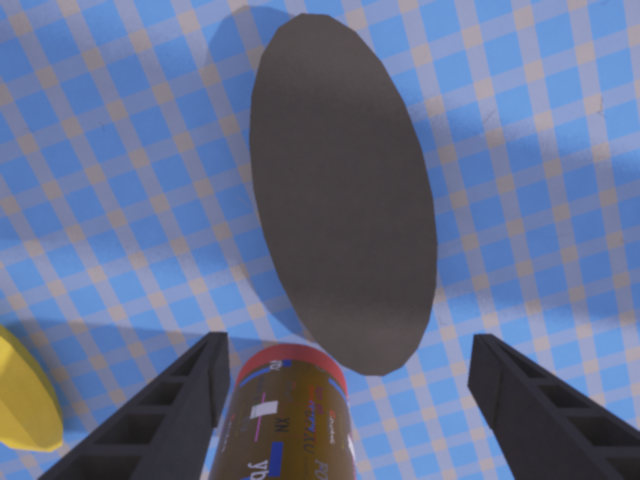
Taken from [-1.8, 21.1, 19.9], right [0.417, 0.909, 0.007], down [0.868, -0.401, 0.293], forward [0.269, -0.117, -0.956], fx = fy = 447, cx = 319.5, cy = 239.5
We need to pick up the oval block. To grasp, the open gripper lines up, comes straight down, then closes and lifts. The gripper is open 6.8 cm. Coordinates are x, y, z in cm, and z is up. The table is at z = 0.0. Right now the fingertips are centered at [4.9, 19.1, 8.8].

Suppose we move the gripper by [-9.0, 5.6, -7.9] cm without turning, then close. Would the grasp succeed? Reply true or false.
false

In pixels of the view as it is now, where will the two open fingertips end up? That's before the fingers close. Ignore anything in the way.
[286, 2] and [464, 5]
